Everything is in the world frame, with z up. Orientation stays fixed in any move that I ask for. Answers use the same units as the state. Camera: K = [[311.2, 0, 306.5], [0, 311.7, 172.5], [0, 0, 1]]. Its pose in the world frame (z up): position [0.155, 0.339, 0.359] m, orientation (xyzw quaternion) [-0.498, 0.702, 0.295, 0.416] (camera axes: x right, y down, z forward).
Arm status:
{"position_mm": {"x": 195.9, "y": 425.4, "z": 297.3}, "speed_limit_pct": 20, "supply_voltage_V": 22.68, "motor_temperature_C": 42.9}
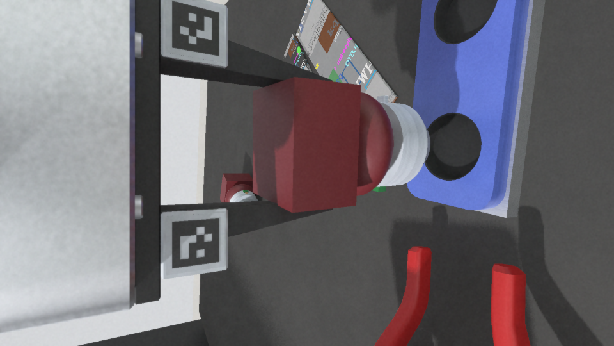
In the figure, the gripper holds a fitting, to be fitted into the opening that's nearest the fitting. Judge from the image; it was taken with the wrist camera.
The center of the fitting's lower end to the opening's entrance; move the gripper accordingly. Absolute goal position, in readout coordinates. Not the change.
{"x": 193.0, "y": 419.0, "z": 280.4}
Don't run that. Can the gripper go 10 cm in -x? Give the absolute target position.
{"x": 95.9, "y": 425.4, "z": 297.3}
